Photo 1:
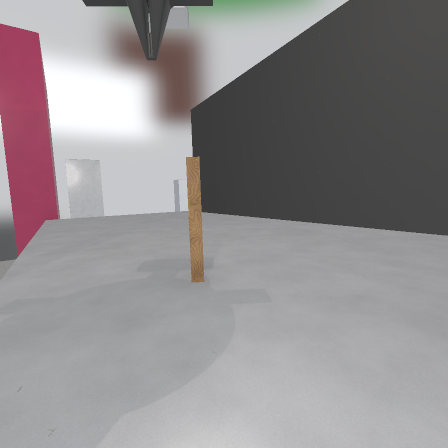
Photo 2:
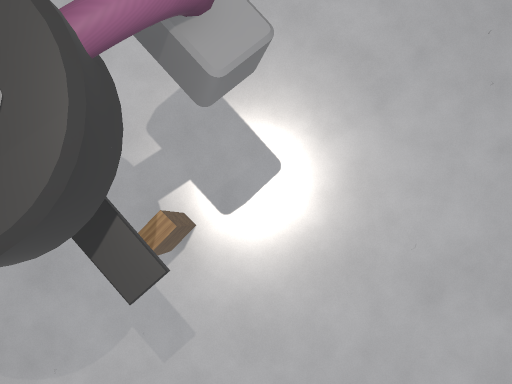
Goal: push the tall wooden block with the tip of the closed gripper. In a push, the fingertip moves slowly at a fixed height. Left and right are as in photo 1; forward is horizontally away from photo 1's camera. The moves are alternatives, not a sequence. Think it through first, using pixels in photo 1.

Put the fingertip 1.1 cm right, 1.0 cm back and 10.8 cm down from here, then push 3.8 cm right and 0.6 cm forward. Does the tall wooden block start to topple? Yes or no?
Center of mass: (195, 220)
Path: (166, 172) to (205, 171)
The push is 10.8 cm up, and the edge of the base is 0.6 cm past the center of mass.
Tipping takes table friction over about 0.1, and most tables have more.
Answer: Yes

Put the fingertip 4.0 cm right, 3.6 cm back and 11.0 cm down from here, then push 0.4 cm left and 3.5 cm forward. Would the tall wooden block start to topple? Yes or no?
Center of mass: (195, 220)
Path: (193, 171) to (193, 174)
The push is 10.6 cm up, and the edge of the base is 1.3 cm past the center of mass.
Tipping takes table friction over about 0.1, and most tables have more.
Answer: Yes
